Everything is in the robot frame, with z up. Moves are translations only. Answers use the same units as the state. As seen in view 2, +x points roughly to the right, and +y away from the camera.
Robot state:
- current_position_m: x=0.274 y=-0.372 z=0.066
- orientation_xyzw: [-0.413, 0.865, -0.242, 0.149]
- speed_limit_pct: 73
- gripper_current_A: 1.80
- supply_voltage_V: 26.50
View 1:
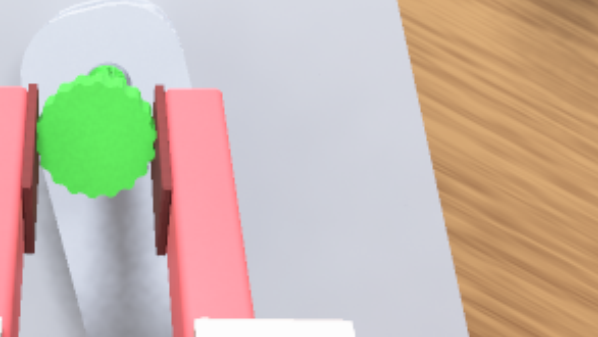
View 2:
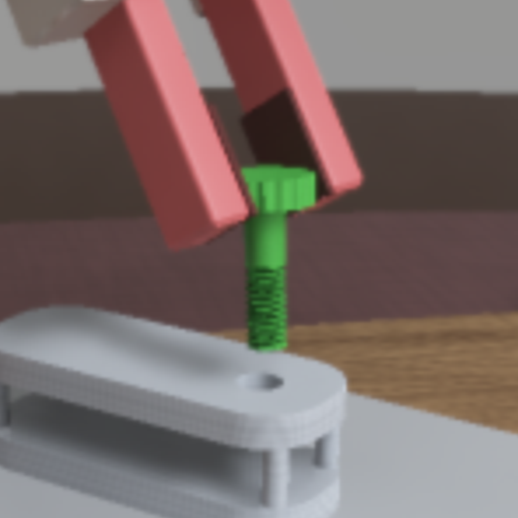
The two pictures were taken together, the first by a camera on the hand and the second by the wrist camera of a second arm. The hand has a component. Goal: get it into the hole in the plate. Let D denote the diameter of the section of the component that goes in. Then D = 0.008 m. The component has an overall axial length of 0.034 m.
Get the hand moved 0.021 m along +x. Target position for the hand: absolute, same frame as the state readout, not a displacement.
x=0.295 y=-0.372 z=0.066
